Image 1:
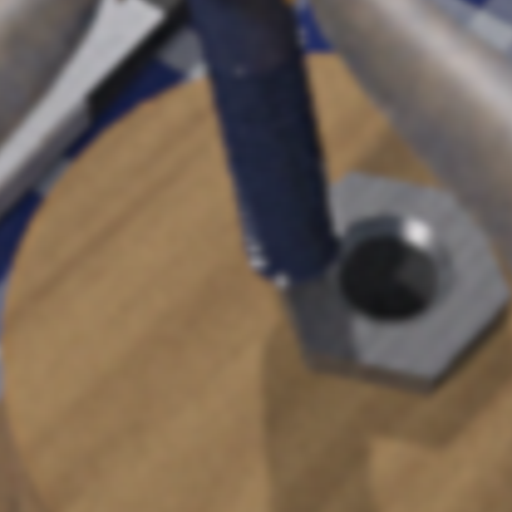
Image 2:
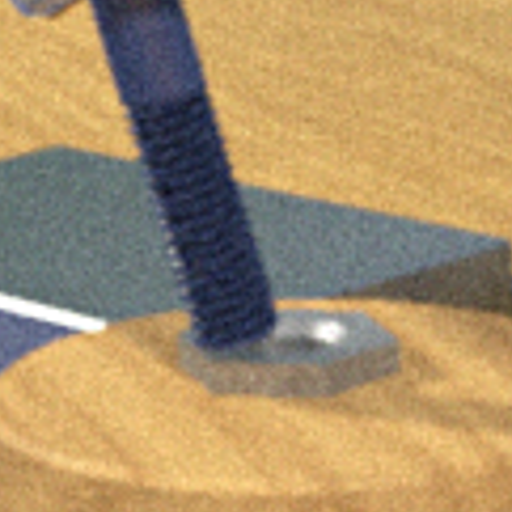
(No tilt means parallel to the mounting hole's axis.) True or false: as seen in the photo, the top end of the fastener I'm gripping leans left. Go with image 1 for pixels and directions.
True
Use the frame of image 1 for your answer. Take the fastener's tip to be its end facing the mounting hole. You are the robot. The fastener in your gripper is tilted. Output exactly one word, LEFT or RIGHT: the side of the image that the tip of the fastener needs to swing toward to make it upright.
LEFT
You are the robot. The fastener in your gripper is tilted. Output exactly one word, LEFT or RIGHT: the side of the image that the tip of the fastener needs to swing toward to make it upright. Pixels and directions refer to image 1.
LEFT
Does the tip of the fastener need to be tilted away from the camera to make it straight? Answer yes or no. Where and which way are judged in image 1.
yes
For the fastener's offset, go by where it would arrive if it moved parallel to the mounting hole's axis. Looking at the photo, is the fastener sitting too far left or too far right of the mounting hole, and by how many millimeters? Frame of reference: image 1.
Too far left, 8 mm
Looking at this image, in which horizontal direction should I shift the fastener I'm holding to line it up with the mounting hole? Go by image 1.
To the right.
